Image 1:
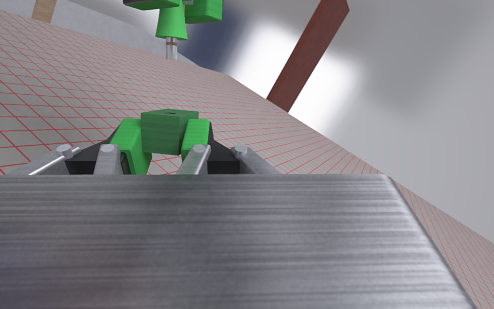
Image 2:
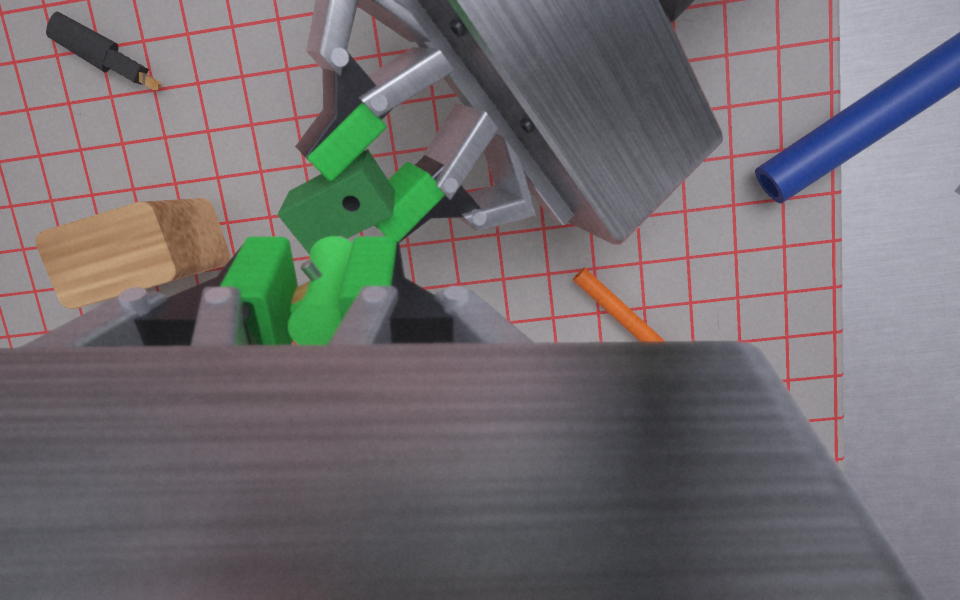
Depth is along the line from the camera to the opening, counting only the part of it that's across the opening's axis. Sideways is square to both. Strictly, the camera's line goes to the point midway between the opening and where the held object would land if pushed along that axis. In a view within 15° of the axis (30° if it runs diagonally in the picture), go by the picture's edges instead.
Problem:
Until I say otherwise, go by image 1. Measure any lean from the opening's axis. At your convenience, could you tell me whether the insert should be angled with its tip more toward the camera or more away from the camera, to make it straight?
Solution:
Toward
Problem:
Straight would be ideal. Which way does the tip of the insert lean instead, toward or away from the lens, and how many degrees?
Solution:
Away from the lens, 2°
